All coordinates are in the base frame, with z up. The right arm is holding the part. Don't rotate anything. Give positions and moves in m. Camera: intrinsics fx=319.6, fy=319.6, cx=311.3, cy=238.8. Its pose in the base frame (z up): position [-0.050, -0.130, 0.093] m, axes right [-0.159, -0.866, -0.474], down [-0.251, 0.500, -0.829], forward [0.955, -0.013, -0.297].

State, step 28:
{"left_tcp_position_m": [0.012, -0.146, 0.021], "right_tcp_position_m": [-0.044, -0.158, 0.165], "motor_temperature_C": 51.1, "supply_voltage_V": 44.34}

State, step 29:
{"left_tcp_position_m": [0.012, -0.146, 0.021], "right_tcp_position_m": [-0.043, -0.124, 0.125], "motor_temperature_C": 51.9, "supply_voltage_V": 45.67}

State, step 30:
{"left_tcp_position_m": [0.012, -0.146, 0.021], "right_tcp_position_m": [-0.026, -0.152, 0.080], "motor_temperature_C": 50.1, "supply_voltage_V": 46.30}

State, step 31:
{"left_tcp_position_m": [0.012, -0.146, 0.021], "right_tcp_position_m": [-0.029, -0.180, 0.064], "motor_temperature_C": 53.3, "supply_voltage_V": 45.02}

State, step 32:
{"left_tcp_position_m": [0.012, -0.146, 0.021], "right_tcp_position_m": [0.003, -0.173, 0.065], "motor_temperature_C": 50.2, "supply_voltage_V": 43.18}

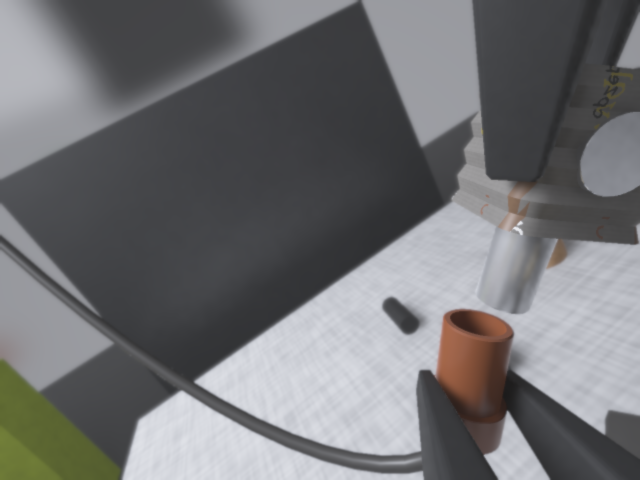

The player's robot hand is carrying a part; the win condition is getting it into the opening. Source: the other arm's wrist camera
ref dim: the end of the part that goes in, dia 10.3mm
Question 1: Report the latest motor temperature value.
50.2 C
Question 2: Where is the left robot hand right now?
[0.012, -0.146, 0.021]
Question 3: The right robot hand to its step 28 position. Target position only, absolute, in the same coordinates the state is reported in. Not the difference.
[-0.044, -0.158, 0.165]
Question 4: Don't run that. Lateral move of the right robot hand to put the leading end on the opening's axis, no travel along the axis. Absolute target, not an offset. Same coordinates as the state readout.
[0.008, -0.172, 0.066]
